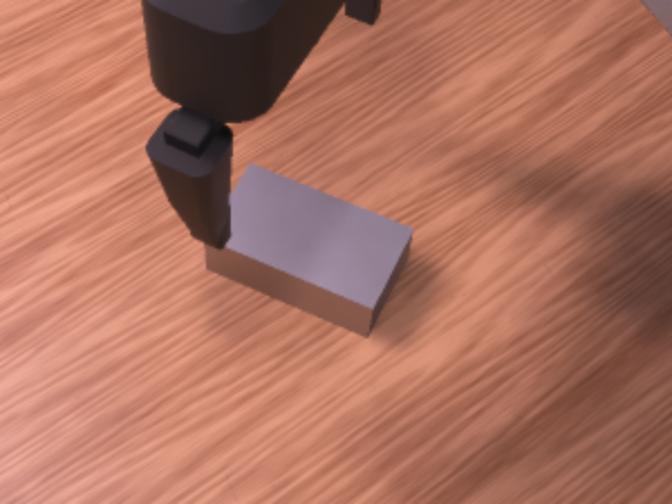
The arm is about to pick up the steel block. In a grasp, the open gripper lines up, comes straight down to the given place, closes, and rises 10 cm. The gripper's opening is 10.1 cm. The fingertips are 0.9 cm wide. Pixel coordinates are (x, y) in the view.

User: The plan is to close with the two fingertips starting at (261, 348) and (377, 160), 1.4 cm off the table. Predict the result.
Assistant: It's held firmly, and lifts cleanly.
